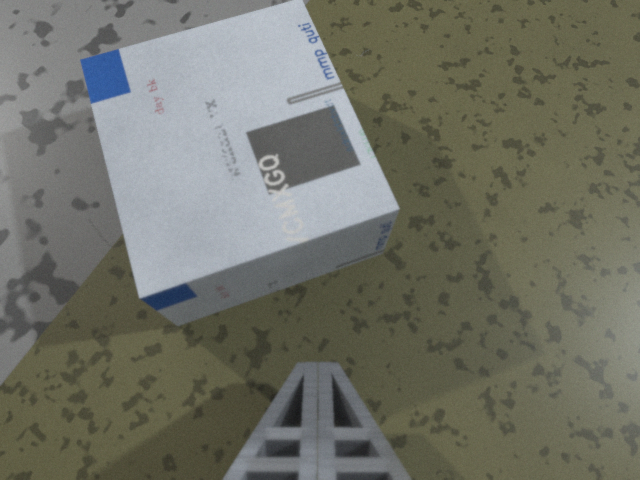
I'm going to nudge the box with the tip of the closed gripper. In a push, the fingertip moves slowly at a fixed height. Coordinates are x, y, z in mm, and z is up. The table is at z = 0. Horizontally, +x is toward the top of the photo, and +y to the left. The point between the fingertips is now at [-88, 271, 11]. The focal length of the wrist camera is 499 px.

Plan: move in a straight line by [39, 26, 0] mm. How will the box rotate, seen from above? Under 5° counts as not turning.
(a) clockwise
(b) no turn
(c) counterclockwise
a

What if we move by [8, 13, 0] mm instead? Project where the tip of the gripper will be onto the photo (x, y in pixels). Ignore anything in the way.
[259, 346]
